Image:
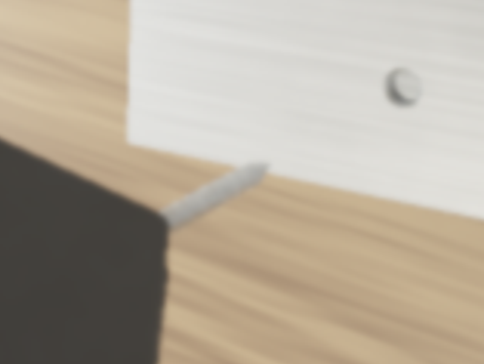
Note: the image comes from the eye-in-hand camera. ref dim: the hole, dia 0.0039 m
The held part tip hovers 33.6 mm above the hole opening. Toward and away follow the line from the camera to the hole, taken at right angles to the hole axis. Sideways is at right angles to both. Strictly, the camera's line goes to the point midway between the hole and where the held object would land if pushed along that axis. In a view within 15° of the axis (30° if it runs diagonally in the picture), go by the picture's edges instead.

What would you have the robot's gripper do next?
It's lined up and straight, so slide it straight in.
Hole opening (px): (402, 88)
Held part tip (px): (269, 164)
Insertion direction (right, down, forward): [0.41, -0.19, 0.89]
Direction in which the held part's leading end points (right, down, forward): [0.41, -0.17, 0.90]
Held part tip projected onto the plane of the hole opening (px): (399, 84)
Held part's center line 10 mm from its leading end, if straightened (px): (217, 196)
